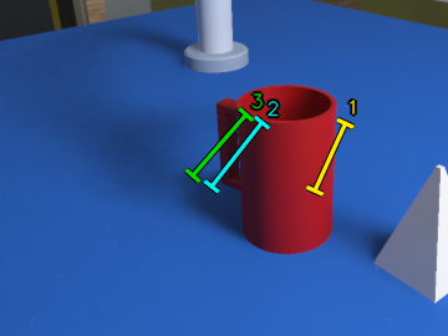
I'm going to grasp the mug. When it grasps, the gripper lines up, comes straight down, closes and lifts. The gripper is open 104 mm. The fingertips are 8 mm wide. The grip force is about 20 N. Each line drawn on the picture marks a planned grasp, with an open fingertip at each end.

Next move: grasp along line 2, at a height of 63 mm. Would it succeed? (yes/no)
yes
